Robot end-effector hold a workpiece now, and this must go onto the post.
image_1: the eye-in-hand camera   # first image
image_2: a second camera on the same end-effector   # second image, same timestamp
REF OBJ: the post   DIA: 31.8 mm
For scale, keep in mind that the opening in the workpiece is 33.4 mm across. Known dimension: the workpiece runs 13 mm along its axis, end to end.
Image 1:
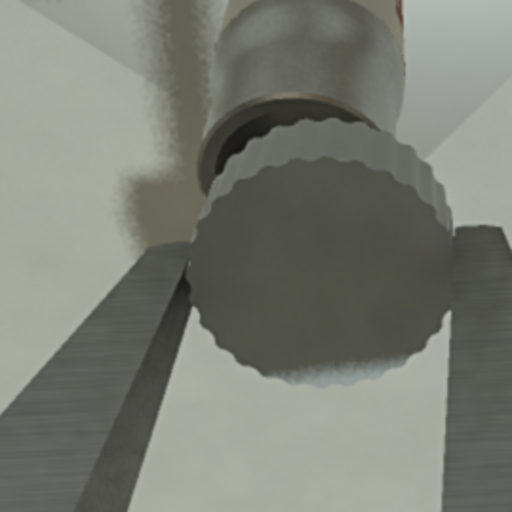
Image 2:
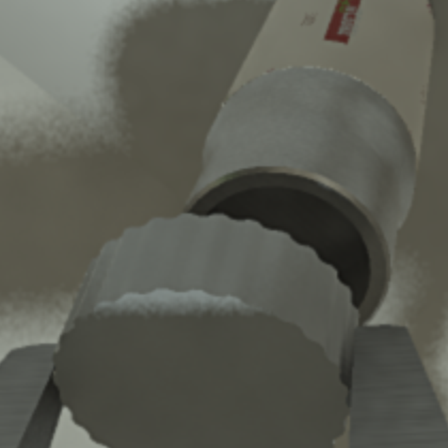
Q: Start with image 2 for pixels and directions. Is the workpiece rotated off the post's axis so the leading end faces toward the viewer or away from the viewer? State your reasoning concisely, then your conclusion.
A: If it were straight, the workpiece would be seen about 37° from end-on
It's seen about 48° from end-on
Its rear end leans 48 - 37 = 11° away from the viewer, so its leading end points toward the viewer
Final answer: Toward
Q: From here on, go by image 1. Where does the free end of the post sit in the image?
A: (298, 177)
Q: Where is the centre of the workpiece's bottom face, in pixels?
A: (329, 231)
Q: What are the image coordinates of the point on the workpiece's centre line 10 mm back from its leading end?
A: (325, 266)
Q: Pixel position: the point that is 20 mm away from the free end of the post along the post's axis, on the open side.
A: (288, 261)
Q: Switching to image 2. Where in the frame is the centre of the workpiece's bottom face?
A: (221, 319)
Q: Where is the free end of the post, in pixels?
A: (280, 266)
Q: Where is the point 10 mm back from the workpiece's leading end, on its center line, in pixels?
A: (206, 376)
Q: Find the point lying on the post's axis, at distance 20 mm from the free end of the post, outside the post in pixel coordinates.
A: (254, 349)
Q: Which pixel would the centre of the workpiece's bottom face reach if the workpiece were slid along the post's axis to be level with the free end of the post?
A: (241, 264)
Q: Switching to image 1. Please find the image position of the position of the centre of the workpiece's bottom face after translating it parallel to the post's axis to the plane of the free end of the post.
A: (333, 176)
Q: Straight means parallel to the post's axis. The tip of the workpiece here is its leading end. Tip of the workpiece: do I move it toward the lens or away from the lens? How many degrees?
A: Toward the lens, 11°
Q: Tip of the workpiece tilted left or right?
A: Right
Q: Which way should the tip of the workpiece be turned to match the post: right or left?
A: Left
